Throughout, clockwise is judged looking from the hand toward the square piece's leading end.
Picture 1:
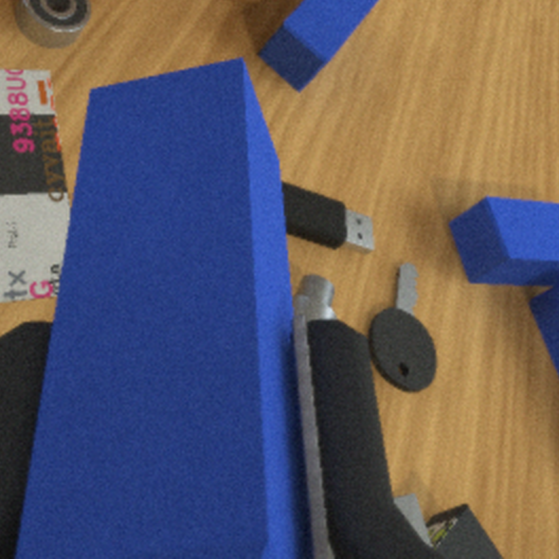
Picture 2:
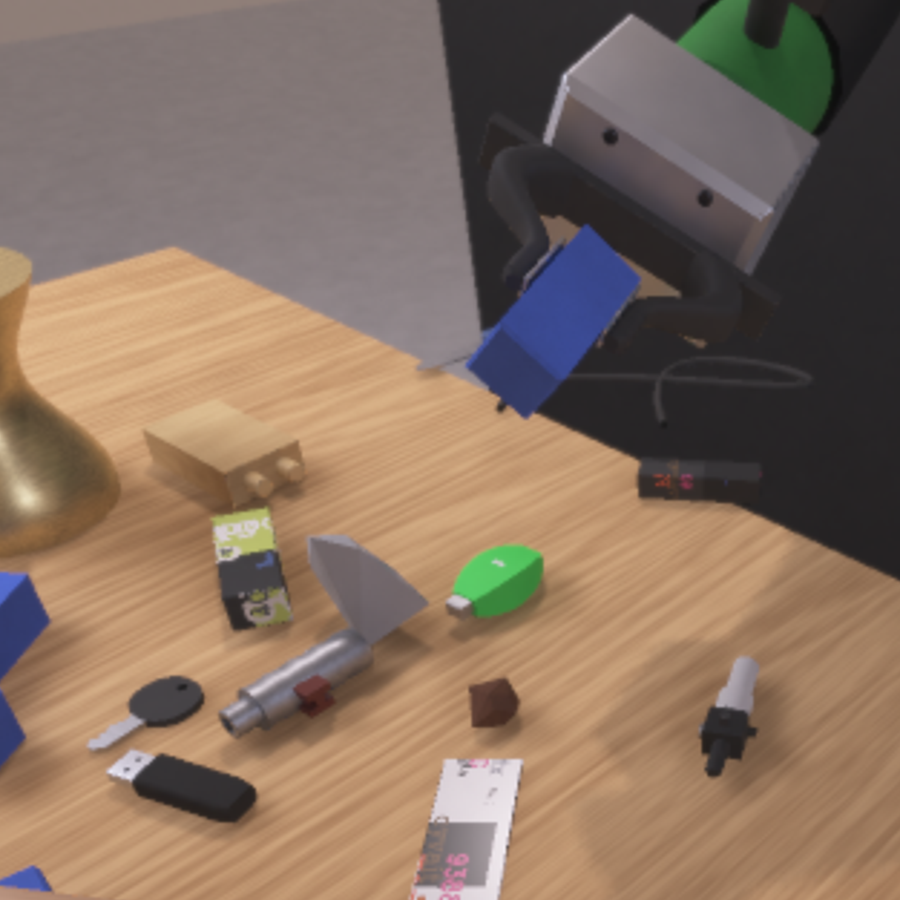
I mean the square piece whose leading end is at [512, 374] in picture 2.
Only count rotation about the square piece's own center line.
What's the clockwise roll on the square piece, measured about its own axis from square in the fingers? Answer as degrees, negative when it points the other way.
-15
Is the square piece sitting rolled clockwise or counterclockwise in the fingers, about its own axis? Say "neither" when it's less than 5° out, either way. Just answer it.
counterclockwise
